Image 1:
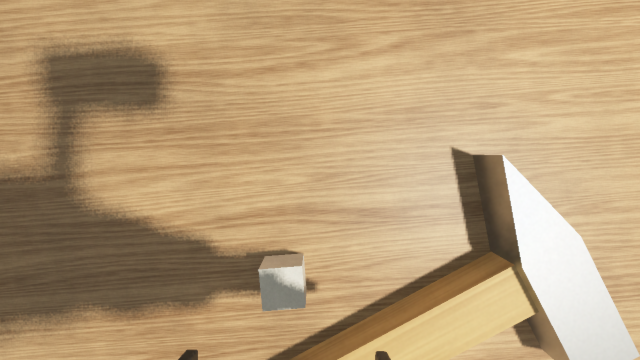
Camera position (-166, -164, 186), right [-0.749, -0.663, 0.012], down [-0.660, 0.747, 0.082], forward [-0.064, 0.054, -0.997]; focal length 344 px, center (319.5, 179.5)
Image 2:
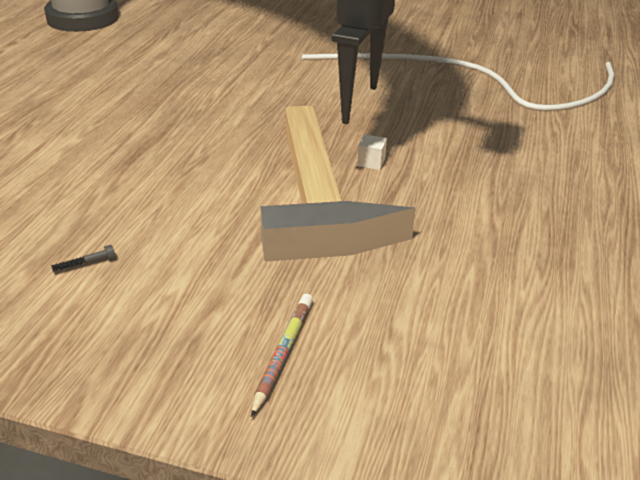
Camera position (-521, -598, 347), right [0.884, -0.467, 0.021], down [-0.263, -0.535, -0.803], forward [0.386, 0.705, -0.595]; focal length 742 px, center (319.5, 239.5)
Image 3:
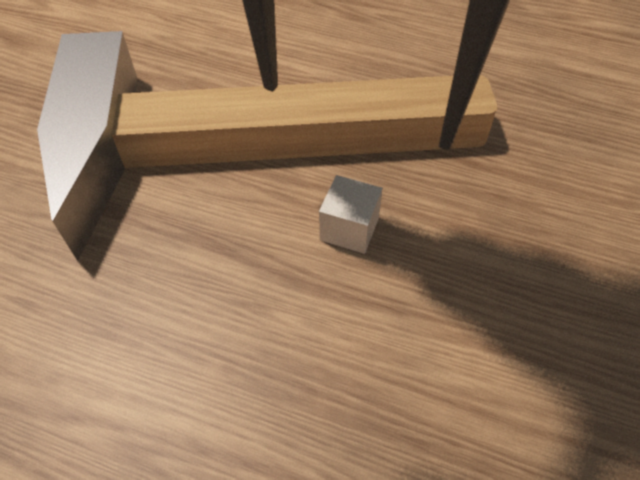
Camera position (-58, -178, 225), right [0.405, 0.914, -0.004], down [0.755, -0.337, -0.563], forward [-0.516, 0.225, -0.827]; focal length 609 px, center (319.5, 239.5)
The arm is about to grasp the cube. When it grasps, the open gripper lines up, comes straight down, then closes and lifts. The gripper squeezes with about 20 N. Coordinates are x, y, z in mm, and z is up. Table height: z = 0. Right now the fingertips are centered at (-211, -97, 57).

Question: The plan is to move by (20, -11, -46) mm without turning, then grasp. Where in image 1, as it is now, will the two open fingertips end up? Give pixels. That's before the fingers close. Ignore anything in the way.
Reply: (212, 263) and (345, 265)

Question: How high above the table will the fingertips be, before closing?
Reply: 11 mm

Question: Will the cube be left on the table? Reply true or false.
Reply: false
